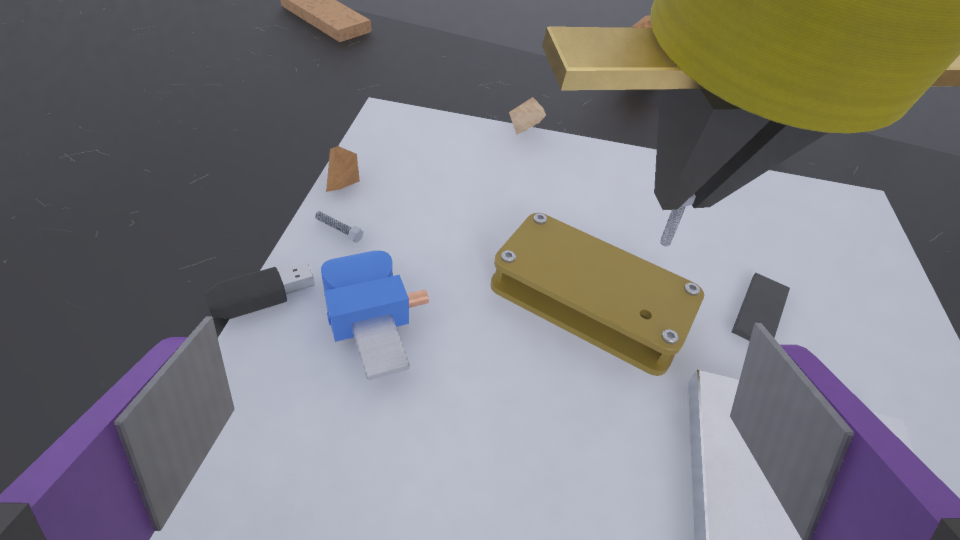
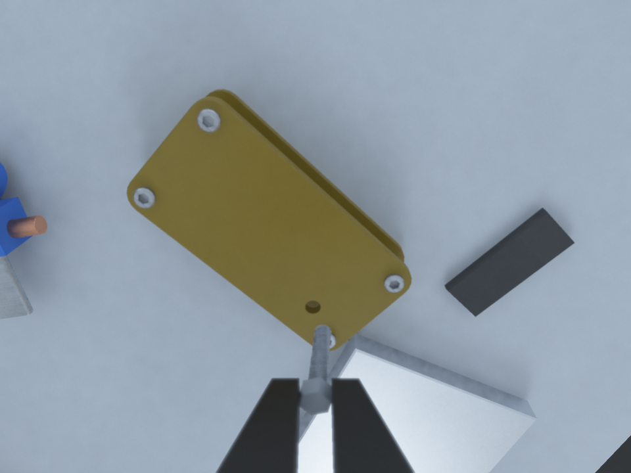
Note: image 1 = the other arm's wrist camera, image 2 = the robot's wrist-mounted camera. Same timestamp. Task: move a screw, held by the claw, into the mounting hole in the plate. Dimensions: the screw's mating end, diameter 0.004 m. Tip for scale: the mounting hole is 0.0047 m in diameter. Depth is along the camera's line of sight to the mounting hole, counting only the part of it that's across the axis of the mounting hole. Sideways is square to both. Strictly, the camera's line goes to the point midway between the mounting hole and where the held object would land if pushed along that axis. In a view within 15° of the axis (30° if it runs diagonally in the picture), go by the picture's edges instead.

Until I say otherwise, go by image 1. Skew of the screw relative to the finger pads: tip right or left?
right

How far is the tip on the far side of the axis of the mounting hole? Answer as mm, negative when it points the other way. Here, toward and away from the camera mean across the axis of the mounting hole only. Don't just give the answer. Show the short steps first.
Image 1: tip at [665, 243], mounting hole at [645, 314]
Image 2: tip at [323, 331], mounting hole at [312, 307]
Let g be the gap along the axis, d the offset away from image 1's camera, and s the offset to the right in image 1
s ≈ -5.1 mm
In image 1 it looks 26.1 mm out along the axis: 0.69 g + 0.72 d + 0.01 s = 26.1
In image 2 it looks 5.6 mm out along the axis: 0.55 g - 0.64 d + 0.54 s = 5.6
Solving: g = 27.2 mm, d = 10.3 mm
=> 10.3

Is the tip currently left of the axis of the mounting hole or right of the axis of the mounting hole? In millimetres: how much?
5.1 mm left

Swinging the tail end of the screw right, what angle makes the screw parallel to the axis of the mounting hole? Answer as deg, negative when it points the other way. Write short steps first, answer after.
Tip at [665, 243]
10 mm back along its center line: [673, 222]
If it were straight, that would be at [674, 222]
The difference has a component of 1.5 px left
At about 3.01 px/mm, that's 1.5 / 3.01 = 0.5 mm
Its tail end leans asin(0.5 / 10) = 3° that way, so its tip points right
=> 3

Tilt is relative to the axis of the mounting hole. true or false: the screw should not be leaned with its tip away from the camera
true

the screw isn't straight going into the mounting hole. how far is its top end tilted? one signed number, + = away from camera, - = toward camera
-3°
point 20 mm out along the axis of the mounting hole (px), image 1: [663, 279]
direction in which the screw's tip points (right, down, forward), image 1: [-0.02, 0.66, 0.75]
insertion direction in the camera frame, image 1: [-0.09, 0.67, 0.73]
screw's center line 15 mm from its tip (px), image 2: [318, 373]
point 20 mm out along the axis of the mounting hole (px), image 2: [311, 348]
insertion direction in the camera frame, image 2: [0.02, -0.42, 0.91]
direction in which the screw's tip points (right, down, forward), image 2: [0.08, -0.42, 0.91]
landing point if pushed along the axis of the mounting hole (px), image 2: [323, 275]
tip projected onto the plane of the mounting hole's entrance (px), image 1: [641, 291]
